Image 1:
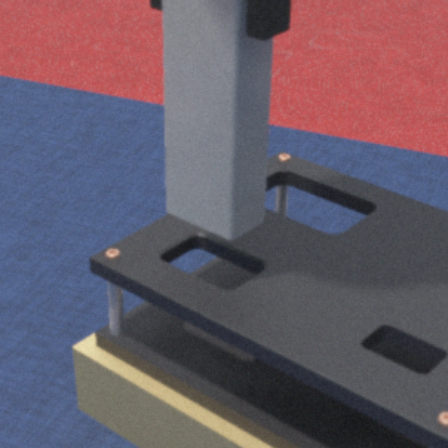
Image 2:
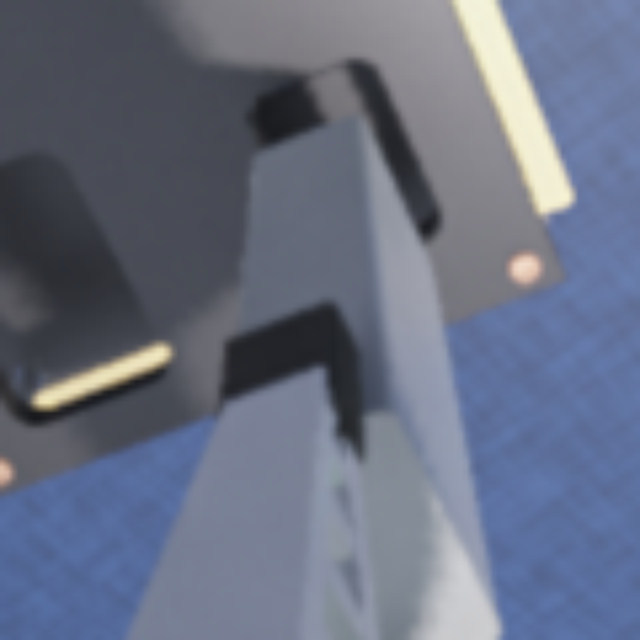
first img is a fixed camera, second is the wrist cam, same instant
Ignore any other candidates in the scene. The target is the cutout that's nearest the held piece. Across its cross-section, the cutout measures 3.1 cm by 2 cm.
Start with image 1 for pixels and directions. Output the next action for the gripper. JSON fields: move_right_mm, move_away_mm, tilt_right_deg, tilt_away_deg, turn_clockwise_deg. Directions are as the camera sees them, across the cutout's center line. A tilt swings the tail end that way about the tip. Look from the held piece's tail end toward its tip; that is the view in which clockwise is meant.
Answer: {"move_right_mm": -0.6, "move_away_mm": -0.6, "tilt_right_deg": 0, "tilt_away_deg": 0, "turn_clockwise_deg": 0}
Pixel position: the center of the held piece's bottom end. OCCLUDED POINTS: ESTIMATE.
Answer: (214, 215)
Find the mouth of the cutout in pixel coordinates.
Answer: (212, 260)
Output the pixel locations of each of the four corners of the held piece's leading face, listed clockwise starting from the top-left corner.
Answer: (163, 211), (198, 191), (266, 220), (232, 241)
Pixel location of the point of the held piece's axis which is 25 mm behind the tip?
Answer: (216, 141)
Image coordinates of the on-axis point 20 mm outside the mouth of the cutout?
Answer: (213, 204)
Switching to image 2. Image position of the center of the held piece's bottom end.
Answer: (344, 218)
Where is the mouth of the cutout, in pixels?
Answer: (346, 170)
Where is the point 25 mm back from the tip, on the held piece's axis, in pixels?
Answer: (349, 306)
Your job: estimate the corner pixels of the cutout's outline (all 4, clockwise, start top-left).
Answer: (243, 107), (368, 56), (445, 231), (326, 278)
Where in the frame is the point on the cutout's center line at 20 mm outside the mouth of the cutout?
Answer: (350, 228)
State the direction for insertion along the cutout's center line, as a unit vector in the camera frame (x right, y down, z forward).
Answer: [-0.03, -0.34, 0.94]
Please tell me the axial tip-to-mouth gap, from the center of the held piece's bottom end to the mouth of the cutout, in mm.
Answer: 15.9
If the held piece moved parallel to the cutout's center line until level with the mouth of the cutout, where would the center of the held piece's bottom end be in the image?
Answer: (341, 172)
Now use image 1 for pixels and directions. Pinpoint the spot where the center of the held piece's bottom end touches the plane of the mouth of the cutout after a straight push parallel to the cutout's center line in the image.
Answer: (214, 259)
